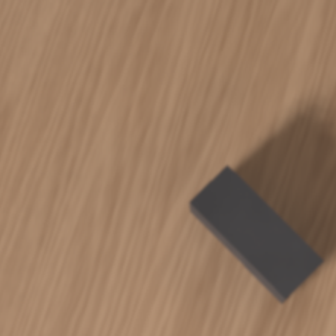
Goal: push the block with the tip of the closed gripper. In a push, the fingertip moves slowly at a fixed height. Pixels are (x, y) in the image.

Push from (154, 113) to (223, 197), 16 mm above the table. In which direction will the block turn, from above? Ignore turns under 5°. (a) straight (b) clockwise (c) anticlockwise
a
